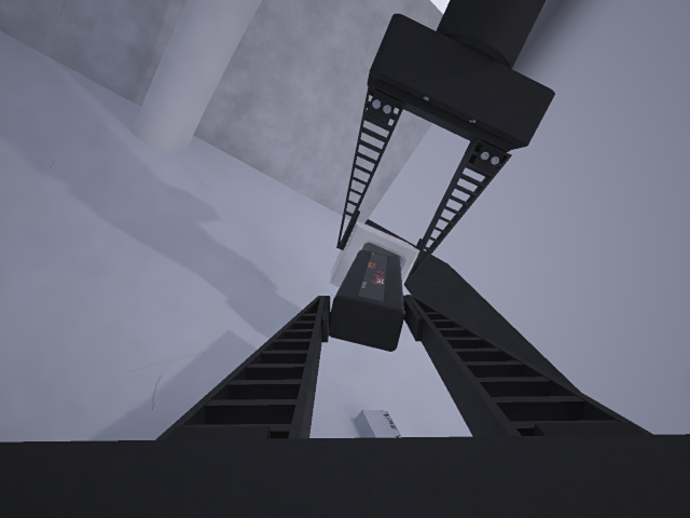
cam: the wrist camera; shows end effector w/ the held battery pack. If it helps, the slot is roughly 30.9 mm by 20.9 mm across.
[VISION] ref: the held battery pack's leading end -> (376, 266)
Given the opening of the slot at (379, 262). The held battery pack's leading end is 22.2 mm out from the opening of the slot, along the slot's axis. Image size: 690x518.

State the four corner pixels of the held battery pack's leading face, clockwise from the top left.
(359, 250), (399, 258), (394, 282), (354, 273)
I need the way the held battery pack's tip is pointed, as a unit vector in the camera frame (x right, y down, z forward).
[0.14, -0.22, 0.97]
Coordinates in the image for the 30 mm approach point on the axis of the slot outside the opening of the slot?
(384, 271)
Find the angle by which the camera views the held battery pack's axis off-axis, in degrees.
14
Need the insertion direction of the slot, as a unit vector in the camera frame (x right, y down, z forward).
[0.00, -0.18, 0.98]
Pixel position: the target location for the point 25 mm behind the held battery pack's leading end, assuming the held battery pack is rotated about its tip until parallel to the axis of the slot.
(381, 274)
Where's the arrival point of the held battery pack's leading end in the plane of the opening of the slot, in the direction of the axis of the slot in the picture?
(373, 260)
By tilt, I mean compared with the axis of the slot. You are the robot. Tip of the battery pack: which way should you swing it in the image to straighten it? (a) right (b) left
b
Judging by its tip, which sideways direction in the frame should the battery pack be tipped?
Left
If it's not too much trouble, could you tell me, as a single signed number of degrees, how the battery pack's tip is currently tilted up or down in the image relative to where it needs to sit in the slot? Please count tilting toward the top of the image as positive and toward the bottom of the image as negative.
+3°
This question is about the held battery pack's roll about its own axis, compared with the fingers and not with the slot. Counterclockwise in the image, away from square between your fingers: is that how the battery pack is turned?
No
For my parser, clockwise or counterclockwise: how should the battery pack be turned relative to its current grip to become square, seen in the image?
counterclockwise
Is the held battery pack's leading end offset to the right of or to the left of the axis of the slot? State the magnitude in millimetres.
4.0 mm left
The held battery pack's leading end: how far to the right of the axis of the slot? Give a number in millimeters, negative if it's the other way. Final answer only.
-4.0
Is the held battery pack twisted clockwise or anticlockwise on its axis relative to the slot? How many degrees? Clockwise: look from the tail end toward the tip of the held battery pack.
13° anticlockwise
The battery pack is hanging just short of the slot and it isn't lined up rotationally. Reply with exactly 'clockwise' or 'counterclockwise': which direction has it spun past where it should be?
counterclockwise
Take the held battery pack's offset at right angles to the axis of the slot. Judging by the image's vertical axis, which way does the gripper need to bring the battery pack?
Down
